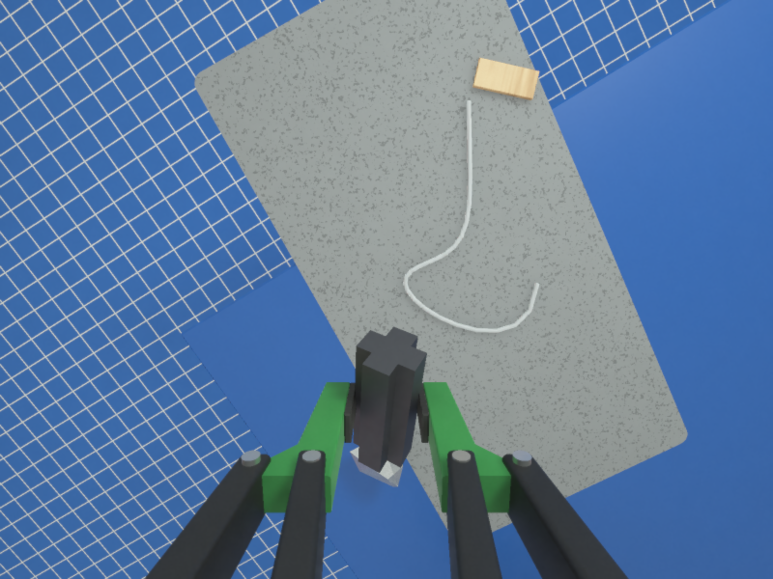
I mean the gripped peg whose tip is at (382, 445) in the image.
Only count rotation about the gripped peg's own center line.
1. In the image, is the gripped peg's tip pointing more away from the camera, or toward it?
away
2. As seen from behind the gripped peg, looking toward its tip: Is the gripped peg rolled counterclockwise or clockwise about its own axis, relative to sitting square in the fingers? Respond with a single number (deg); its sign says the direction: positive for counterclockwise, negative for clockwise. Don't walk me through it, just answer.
-28.0
